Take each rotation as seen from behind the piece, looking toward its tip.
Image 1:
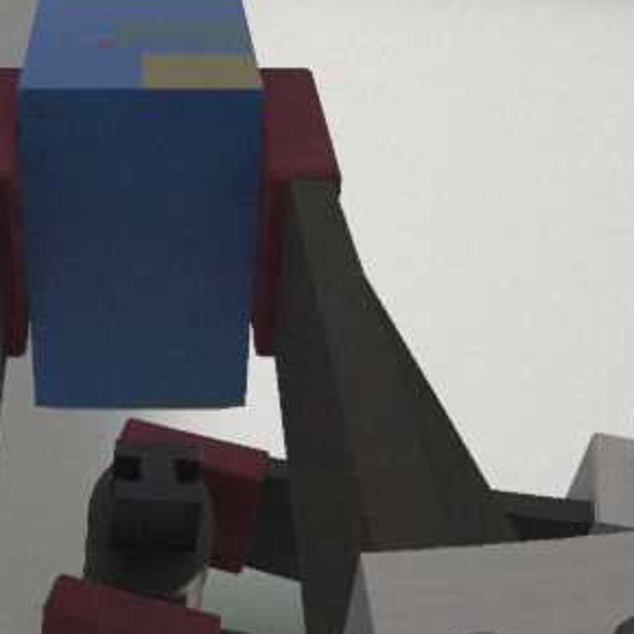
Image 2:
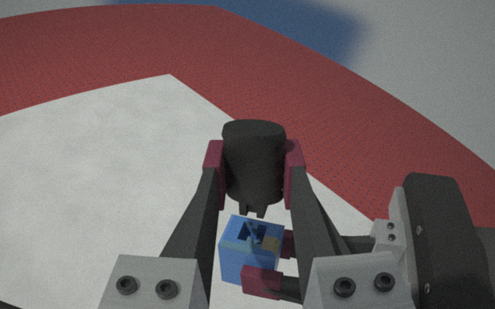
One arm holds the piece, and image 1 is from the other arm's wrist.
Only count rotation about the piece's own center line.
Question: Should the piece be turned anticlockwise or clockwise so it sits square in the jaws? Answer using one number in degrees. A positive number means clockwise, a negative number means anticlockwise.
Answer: -15
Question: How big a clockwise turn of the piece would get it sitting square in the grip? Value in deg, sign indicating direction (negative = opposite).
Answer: -15
